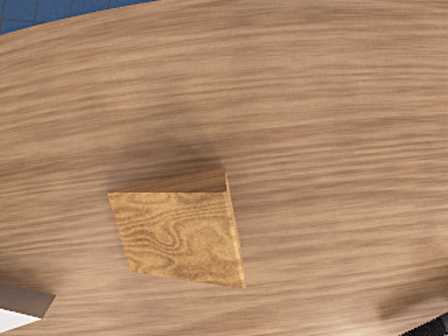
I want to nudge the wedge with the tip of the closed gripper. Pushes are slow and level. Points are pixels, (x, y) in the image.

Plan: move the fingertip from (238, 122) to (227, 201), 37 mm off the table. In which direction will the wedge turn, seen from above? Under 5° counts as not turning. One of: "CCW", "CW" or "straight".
CW

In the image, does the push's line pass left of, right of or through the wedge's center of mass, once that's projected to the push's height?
Right of it

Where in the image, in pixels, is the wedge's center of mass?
(191, 228)

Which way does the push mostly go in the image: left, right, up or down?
down
